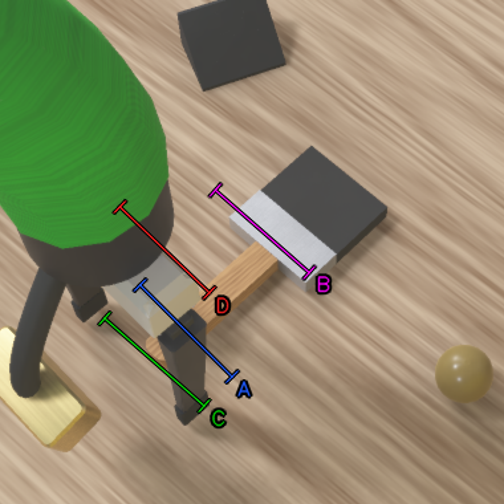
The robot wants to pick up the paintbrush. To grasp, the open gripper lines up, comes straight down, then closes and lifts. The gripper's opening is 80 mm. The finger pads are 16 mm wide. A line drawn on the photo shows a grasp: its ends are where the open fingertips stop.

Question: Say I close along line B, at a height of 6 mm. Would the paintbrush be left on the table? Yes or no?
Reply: Yes
